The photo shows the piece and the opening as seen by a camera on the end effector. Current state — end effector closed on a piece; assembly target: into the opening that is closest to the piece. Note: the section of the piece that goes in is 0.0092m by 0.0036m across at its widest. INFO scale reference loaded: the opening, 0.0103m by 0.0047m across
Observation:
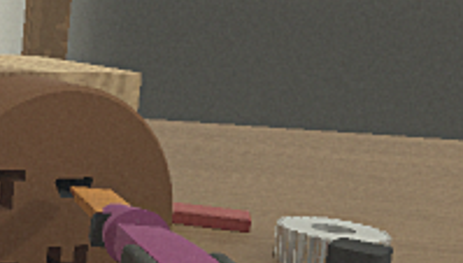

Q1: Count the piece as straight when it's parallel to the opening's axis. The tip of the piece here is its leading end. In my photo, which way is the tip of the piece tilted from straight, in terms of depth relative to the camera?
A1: Away from the camera
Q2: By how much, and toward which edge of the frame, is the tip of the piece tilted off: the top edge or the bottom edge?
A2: 7.6° toward the top edge
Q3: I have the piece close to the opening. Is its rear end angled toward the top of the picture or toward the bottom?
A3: Bottom
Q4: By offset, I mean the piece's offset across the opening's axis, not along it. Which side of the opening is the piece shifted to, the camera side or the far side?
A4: The camera side, 2.6 mm.
